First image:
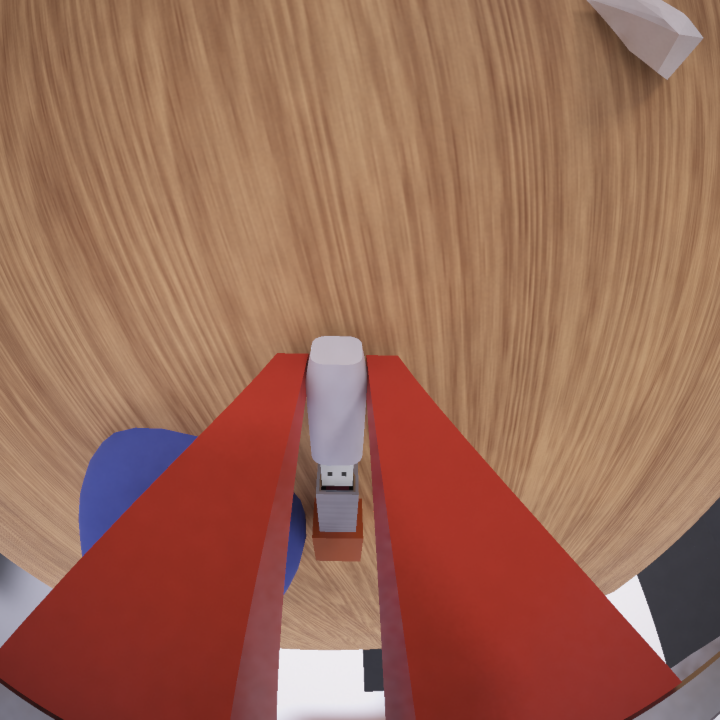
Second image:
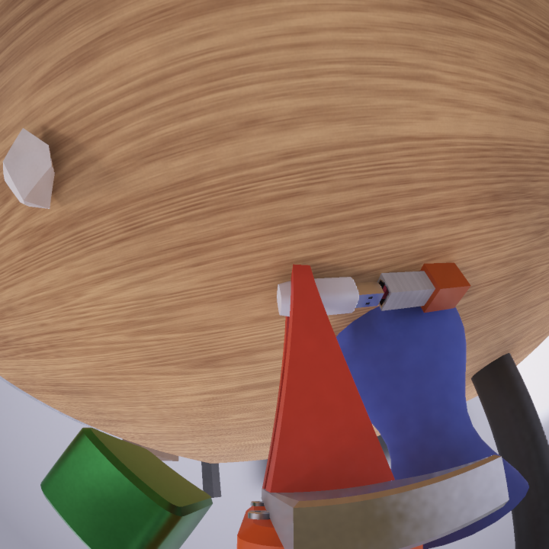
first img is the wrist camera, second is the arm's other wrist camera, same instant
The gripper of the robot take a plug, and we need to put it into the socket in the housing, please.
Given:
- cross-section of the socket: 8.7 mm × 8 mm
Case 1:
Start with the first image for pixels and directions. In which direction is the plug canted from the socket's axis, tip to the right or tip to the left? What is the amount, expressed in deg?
0 degrees
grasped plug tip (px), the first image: (337, 475)
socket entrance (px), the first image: (337, 478)
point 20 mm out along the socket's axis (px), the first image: (337, 429)
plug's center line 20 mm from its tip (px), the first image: (336, 425)
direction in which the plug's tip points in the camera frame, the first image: [-0.04, 0.81, 0.59]
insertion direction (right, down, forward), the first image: [-0.05, 0.81, 0.59]
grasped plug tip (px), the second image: (378, 292)
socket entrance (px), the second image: (381, 292)
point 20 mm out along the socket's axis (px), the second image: (337, 295)
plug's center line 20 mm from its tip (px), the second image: (333, 296)
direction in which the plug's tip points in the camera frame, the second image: [0.99, -0.04, 0.13]
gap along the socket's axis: 1.7 mm
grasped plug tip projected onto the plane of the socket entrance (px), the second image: (381, 292)
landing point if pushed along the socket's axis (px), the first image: (337, 478)
